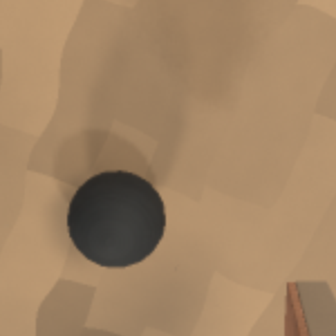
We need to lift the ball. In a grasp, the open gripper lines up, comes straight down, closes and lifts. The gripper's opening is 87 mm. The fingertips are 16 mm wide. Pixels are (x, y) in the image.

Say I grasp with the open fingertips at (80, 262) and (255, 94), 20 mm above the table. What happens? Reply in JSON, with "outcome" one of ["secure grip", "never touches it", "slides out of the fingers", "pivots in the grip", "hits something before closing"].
{"outcome": "secure grip"}
